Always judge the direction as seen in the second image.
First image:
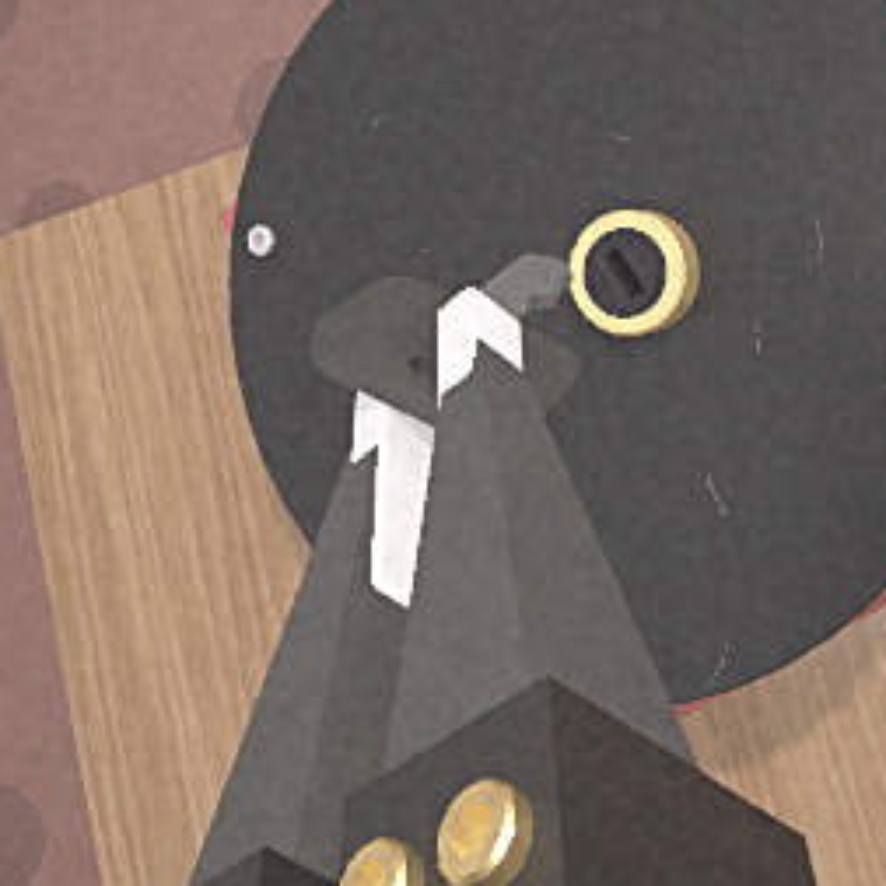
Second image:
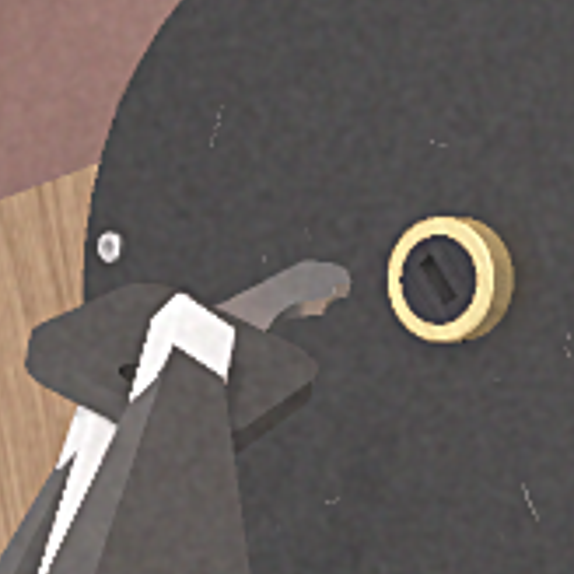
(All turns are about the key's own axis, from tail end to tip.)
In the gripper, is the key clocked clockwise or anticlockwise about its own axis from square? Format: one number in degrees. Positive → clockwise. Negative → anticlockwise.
-29
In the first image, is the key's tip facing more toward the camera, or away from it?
away
